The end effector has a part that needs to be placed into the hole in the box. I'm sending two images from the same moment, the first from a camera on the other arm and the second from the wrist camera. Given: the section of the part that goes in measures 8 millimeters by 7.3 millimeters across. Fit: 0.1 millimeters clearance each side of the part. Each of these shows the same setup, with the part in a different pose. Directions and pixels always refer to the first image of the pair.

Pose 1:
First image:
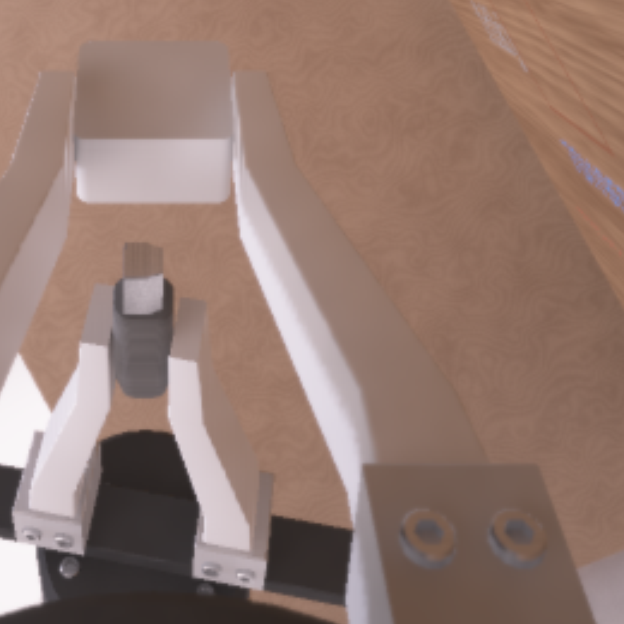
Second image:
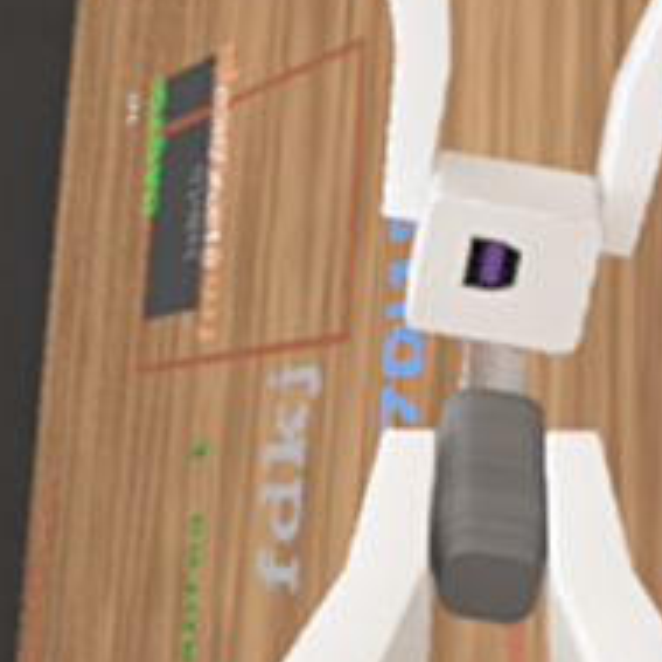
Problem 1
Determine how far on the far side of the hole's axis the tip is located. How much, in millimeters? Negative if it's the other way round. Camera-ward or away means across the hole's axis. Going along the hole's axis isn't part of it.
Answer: 0.0
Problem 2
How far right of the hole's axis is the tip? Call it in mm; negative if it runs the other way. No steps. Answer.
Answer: 0.0
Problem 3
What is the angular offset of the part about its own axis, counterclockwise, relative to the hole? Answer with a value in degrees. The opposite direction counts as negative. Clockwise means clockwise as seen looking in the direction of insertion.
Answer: 0
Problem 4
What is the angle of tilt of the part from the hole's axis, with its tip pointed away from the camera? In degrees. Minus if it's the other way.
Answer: 0
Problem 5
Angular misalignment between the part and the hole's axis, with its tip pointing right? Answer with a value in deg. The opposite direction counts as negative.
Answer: 0
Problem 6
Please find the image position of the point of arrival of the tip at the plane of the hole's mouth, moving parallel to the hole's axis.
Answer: (142, 159)
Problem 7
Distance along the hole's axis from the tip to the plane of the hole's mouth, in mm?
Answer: 28.7 mm

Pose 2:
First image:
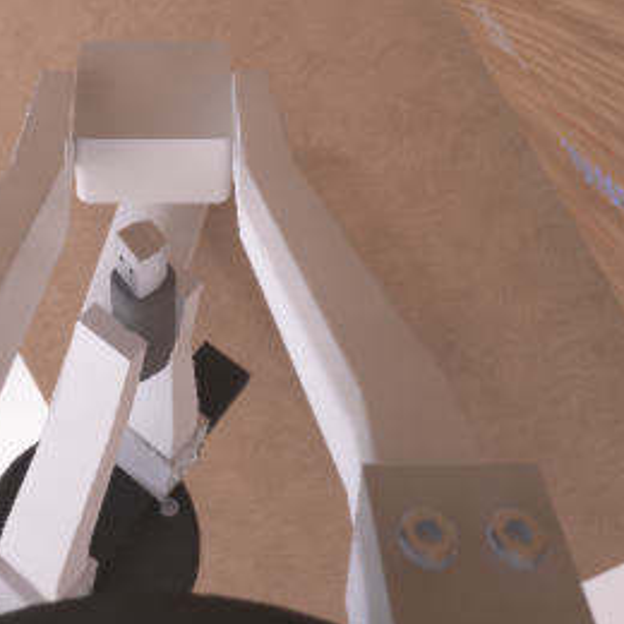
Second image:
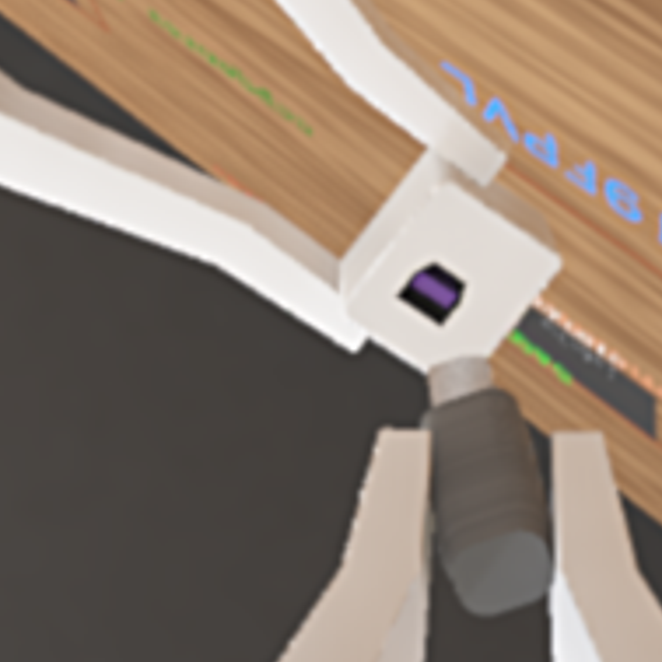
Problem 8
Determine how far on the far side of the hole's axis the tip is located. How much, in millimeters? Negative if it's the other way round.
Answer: 2.5
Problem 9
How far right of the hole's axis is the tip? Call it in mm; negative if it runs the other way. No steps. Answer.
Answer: 0.0
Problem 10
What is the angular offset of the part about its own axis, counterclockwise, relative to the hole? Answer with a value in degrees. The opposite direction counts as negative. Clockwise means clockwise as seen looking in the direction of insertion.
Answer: -34
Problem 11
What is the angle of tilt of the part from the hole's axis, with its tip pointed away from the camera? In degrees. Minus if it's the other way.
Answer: 0
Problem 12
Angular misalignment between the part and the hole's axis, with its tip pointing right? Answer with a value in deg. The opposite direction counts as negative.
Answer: 0
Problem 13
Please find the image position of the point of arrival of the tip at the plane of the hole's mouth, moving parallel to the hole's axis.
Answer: (141, 148)
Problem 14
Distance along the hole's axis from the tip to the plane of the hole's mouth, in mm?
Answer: 25.4 mm

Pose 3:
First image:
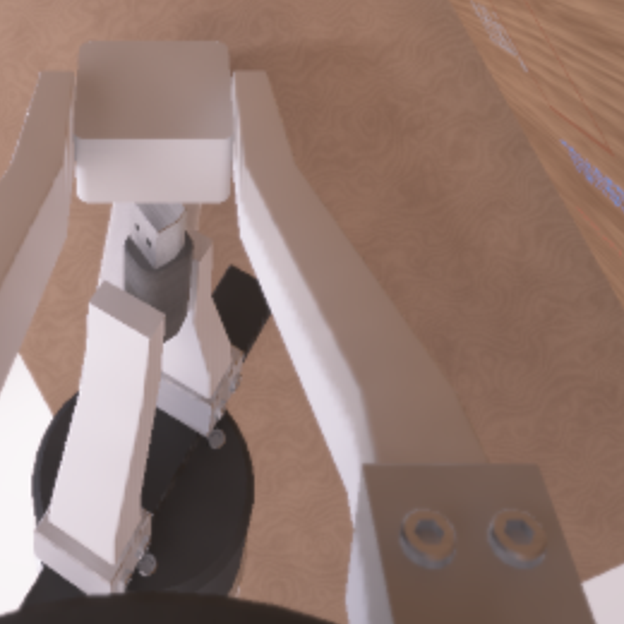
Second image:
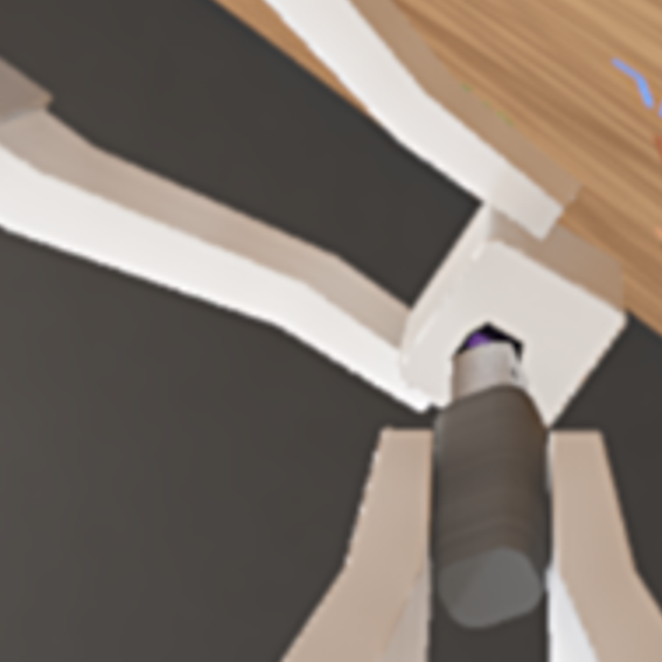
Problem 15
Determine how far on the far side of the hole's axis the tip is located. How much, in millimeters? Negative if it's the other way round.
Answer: -1.1
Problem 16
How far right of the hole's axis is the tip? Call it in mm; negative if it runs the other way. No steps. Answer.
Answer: 3.3
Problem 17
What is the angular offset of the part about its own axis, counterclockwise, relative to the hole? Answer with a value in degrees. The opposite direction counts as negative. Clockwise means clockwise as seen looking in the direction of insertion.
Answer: -34
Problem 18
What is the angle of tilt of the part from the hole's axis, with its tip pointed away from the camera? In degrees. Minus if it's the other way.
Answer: -4
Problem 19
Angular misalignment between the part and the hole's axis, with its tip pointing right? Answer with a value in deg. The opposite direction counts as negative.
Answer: 1
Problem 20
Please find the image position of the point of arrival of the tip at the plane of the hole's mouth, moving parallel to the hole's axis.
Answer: (161, 165)
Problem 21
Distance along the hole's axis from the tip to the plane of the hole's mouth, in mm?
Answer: 11.4 mm

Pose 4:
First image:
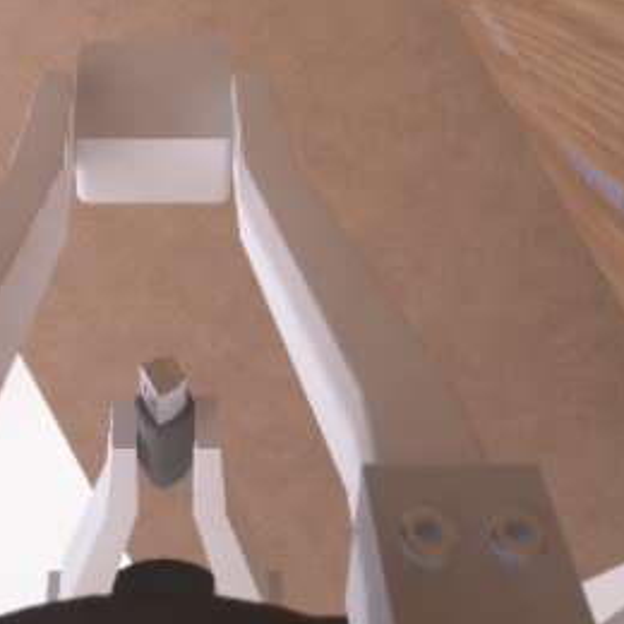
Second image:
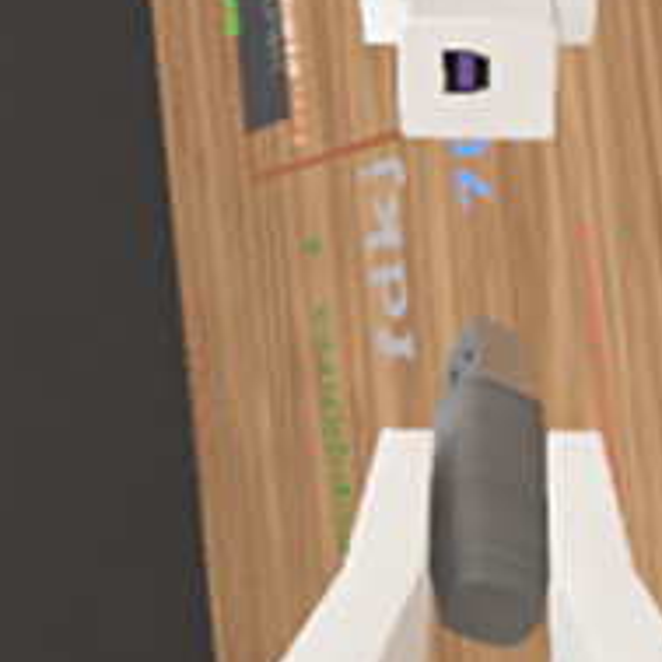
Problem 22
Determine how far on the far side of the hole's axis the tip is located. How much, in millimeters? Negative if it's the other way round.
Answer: -0.1
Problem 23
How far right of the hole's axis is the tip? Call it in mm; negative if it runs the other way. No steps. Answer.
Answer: 4.1
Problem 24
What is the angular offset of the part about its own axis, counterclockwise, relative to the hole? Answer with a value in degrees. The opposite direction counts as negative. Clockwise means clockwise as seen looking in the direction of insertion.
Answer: -29
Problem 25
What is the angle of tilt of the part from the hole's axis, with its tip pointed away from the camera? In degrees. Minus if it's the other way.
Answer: -1
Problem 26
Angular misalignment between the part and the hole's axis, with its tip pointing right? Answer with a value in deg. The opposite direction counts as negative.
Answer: -1
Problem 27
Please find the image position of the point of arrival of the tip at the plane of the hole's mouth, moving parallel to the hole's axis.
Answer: (166, 160)
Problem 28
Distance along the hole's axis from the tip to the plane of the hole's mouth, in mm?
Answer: 68.5 mm

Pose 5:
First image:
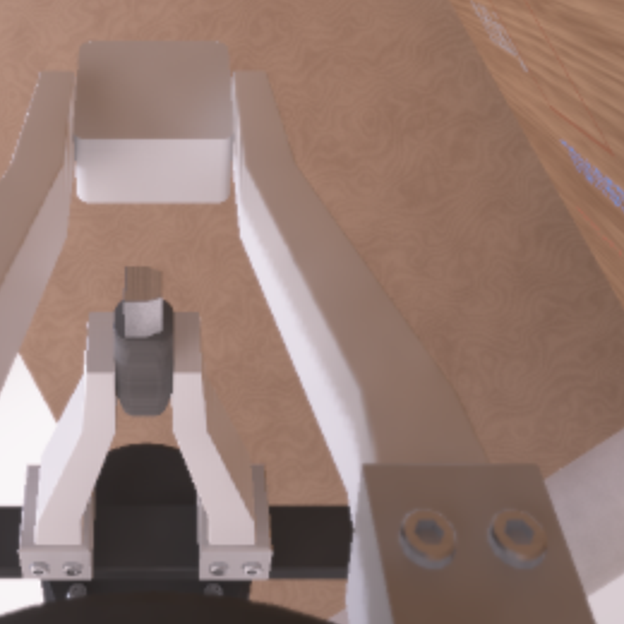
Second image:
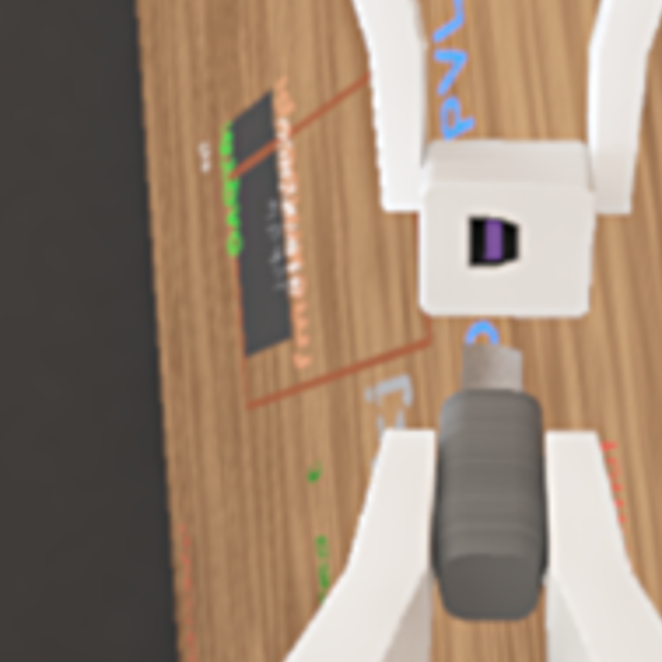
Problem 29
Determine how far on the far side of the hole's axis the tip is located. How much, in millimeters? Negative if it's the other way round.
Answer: 0.0
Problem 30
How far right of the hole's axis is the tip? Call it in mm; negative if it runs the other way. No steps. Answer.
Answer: 0.0
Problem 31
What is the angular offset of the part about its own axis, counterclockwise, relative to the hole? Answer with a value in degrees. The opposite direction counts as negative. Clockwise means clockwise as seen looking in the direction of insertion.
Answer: 0
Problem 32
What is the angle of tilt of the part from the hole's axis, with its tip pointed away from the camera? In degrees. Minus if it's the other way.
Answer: 0
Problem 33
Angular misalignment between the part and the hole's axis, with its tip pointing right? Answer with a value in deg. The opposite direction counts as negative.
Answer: 0
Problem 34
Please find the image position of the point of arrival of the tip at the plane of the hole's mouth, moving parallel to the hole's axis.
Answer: (142, 159)
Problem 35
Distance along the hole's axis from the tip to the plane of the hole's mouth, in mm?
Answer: 36.2 mm
